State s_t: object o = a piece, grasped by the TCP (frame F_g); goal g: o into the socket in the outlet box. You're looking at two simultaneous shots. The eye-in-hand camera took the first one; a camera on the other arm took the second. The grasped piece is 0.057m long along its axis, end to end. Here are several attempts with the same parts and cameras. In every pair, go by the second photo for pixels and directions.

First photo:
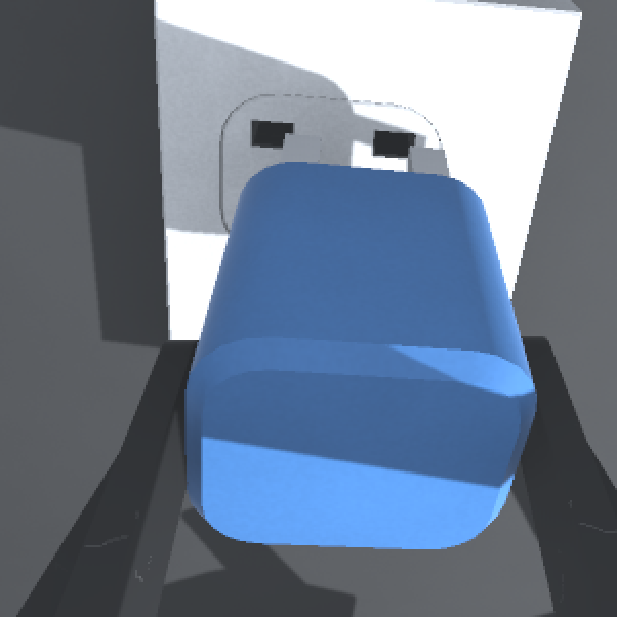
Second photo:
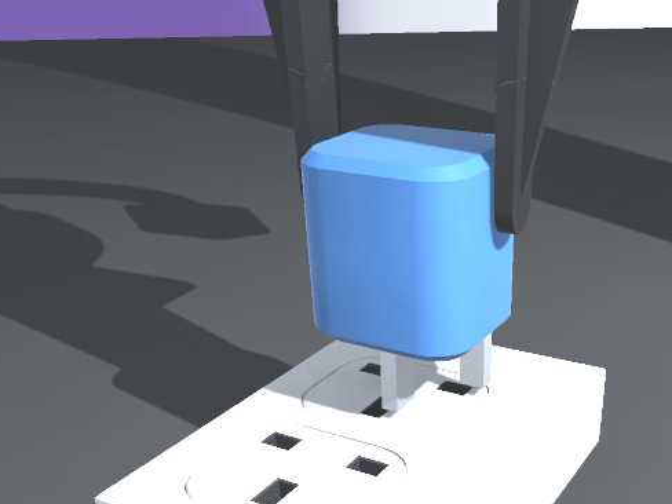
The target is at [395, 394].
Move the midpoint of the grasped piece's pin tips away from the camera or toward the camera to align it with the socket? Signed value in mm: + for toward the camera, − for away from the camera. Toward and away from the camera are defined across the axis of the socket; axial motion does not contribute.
-2.9

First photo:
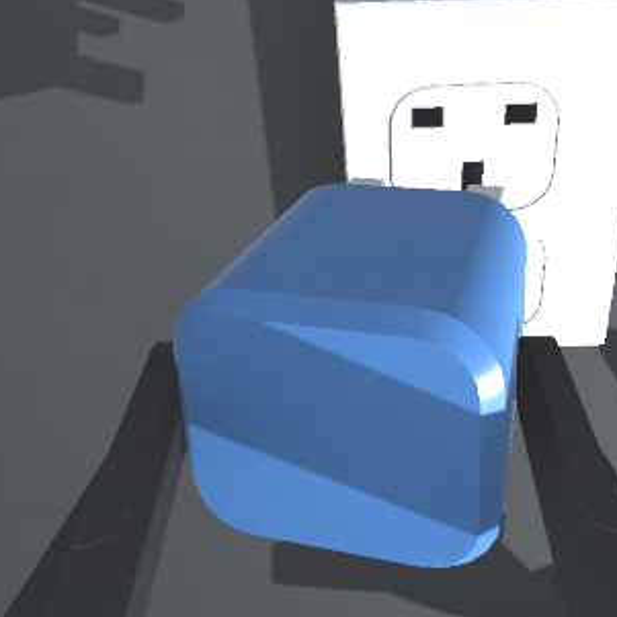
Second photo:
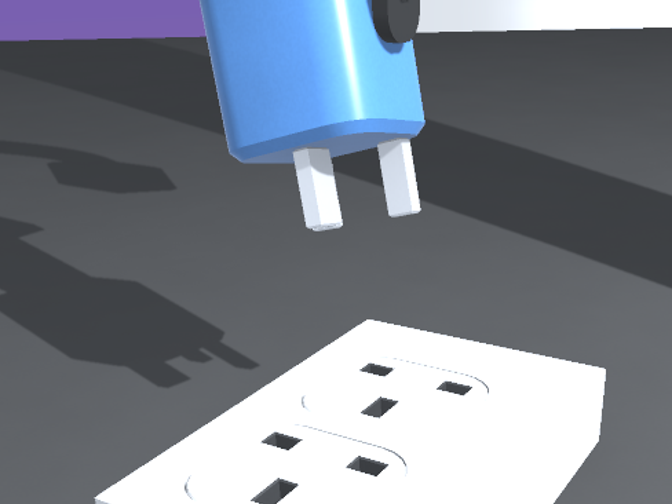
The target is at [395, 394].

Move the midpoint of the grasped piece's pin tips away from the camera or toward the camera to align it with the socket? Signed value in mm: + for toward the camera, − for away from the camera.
10.1
